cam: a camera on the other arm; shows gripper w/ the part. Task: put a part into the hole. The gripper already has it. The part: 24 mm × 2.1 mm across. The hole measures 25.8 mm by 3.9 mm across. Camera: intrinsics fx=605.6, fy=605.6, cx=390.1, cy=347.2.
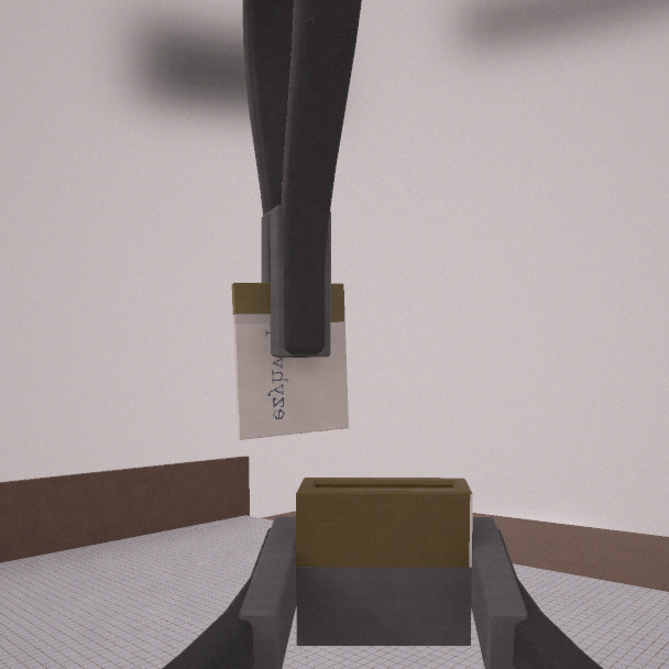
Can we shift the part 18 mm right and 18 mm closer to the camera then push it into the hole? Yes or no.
No. Swing the part's rear end 2 deg right, pivoting on its leading end. Turn it 27 deg clockwise, as seen from its rear end. Then make that move, and guide it straight in.
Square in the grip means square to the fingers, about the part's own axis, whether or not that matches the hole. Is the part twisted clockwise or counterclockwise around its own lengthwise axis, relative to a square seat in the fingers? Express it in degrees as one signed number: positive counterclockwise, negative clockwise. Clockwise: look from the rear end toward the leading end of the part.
3
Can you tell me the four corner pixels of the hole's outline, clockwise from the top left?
x=316, y=480, x=452, y=481, x=454, y=487, x=314, y=486
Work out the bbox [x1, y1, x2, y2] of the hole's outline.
[314, 480, 454, 487]
